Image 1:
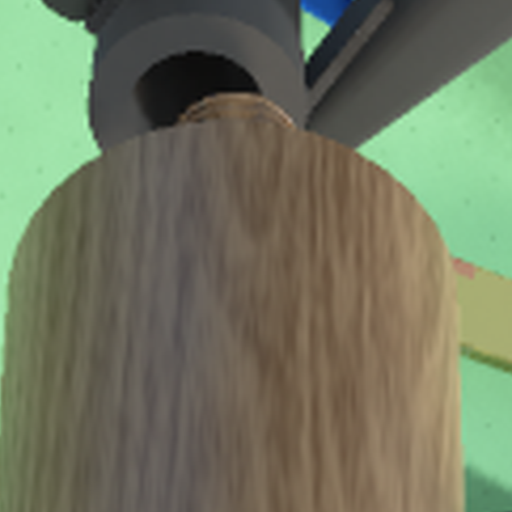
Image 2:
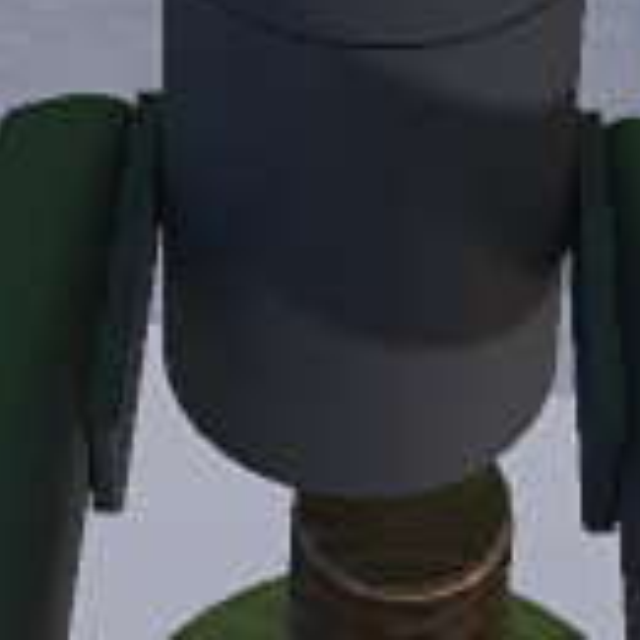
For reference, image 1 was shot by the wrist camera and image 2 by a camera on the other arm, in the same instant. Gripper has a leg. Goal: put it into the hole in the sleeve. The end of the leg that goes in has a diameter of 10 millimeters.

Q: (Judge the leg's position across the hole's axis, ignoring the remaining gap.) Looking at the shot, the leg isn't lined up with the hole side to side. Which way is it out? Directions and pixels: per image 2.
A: Right
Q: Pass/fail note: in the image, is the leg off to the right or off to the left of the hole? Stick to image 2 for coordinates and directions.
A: Off to the right
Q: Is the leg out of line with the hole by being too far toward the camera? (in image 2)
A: Yes
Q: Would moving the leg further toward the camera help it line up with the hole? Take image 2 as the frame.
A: No
